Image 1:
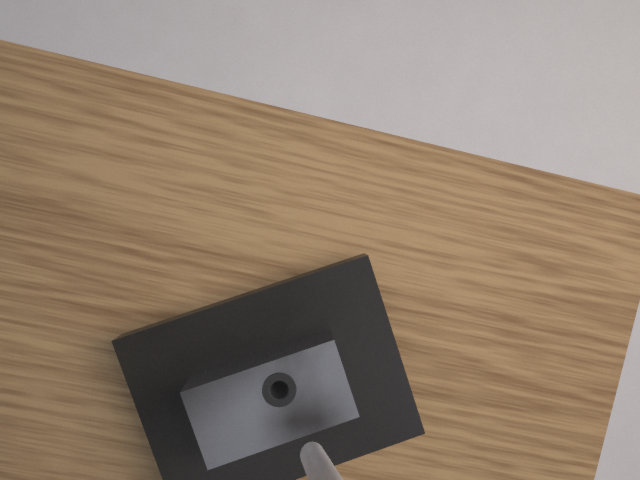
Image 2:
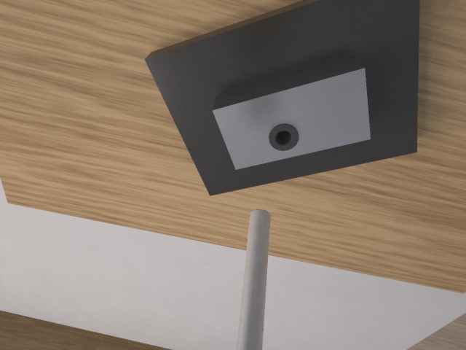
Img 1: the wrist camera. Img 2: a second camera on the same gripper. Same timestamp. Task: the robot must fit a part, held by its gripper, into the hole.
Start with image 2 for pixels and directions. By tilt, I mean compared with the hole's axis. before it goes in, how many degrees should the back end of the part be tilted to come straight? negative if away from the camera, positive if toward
+18°
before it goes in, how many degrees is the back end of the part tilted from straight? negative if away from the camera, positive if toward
-18°
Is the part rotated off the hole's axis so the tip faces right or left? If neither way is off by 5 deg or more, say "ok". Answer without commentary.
right
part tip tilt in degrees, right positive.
6
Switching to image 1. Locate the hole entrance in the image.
[279, 390]
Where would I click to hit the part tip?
[312, 454]
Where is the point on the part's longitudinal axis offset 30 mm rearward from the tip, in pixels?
[321, 473]
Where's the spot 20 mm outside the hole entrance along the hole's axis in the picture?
[278, 405]
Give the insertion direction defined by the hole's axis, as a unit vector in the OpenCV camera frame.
[-0.06, -0.05, 1.00]
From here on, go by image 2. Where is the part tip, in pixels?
[260, 213]
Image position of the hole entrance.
[283, 138]
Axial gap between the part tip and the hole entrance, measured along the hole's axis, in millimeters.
69 mm
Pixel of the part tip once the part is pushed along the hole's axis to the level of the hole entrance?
[259, 139]
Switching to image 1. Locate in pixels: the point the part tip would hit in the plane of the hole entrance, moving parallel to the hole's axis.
[306, 387]
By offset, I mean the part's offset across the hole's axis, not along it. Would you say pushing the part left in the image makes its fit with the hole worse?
No
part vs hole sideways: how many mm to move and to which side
15 mm, left
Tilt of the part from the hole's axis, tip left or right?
left
